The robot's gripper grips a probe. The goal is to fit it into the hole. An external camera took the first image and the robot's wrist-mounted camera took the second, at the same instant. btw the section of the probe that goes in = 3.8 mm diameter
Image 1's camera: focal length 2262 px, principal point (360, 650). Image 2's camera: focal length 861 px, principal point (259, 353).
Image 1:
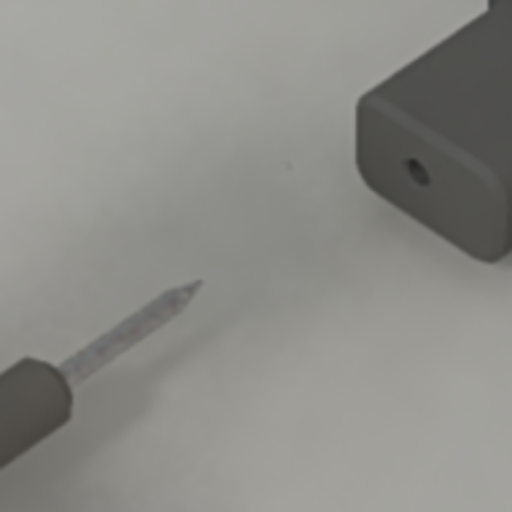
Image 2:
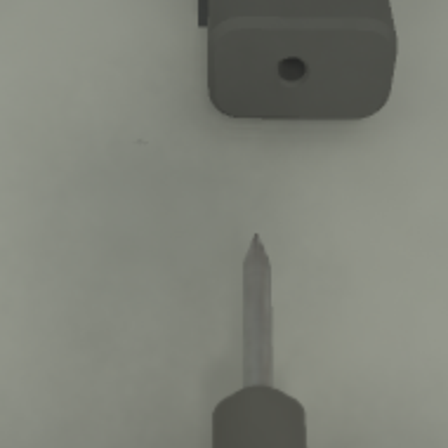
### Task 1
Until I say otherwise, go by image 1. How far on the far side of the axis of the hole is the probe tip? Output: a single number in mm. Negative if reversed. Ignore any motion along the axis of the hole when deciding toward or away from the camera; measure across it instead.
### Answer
3.7
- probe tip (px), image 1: (202, 281)
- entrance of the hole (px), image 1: (415, 175)
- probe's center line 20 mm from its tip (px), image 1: (100, 352)
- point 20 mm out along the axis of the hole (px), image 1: (324, 240)
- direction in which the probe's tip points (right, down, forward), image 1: [0.70, -0.57, 0.43]
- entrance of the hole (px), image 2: (291, 72)
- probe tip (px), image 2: (256, 234)
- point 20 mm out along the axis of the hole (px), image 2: (296, 148)
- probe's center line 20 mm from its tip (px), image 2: (257, 347)
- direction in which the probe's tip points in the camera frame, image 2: [-0.01, -0.79, 0.62]
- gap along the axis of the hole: 39.1 mm
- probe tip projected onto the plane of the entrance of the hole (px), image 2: (253, 70)
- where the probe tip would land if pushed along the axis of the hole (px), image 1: (385, 153)
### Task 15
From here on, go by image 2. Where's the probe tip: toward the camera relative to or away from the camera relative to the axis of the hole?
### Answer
toward
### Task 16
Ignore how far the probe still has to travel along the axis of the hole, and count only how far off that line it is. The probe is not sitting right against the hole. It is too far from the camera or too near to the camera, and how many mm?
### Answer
Too near to the camera, by 0.8 mm.
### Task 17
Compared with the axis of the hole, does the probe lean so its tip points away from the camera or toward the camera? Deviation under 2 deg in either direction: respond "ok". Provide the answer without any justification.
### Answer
ok
